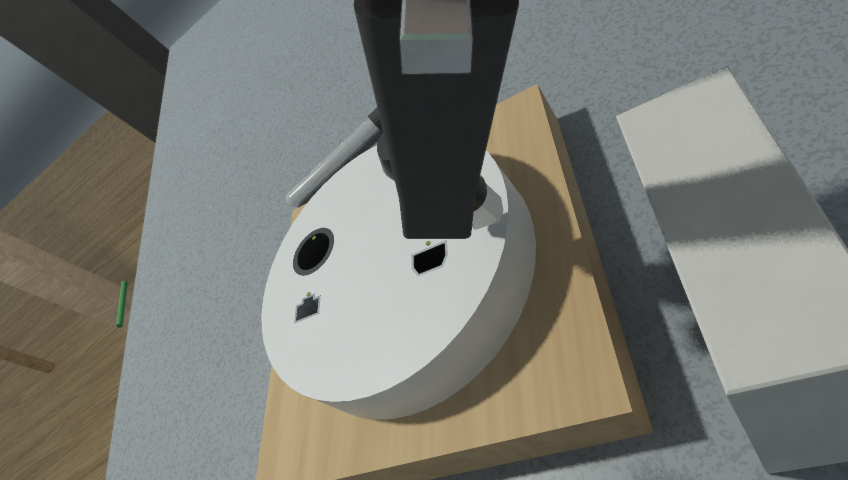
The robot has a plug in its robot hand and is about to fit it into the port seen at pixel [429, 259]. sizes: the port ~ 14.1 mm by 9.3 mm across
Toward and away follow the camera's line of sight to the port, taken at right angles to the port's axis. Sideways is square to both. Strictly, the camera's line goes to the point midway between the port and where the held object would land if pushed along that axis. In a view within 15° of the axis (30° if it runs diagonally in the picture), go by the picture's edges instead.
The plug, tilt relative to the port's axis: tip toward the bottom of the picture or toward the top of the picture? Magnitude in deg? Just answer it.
6° up
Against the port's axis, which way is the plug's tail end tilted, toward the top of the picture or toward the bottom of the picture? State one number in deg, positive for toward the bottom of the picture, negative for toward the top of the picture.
6
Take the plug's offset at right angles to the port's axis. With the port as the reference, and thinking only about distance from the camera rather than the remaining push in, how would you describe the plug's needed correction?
Further from the camera
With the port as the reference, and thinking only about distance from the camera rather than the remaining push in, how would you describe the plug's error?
Closer to the camera than the target
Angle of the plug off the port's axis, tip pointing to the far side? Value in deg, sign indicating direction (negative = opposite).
10
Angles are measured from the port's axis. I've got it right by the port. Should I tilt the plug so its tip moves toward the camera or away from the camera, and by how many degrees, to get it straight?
Tip toward the camera, 10°
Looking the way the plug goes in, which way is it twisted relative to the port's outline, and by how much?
Clockwise, 4°
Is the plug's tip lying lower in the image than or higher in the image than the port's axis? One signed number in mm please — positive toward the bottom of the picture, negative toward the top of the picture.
-25.6
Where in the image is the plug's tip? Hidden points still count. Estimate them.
(485, 214)
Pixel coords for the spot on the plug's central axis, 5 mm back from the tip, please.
(479, 209)
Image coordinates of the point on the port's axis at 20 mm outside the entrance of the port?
(398, 232)
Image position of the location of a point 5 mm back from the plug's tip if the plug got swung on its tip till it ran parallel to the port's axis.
(479, 207)
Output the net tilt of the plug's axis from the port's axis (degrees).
12
